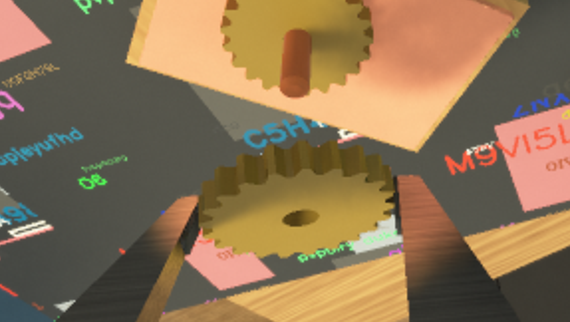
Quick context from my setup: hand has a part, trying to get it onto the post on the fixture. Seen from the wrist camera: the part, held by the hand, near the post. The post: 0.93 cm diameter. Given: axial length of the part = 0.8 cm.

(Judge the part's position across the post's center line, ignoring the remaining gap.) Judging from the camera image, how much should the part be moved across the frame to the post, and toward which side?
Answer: 2.6 mm toward the left
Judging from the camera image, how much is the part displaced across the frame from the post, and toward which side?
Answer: 2.6 mm toward the right
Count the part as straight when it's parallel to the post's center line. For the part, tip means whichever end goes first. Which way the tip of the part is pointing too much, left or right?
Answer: It points too much to the left.
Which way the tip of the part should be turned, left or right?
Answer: It should be turned to the right.
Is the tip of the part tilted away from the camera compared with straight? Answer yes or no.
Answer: no
